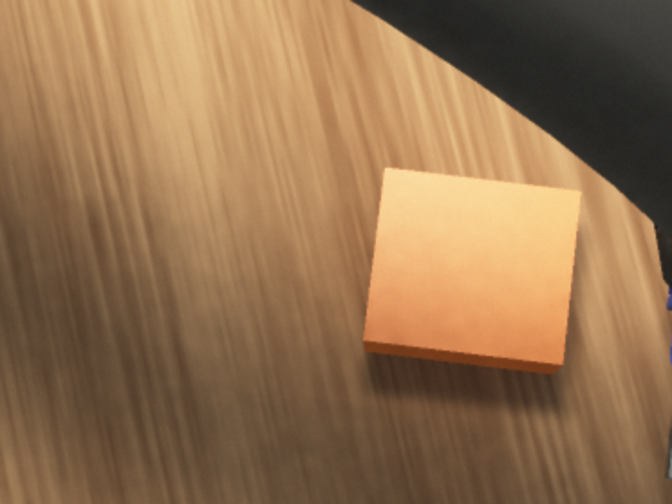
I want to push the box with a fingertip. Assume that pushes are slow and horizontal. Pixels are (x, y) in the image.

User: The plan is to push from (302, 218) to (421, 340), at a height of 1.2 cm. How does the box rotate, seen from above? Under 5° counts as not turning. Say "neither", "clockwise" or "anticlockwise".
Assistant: anticlockwise
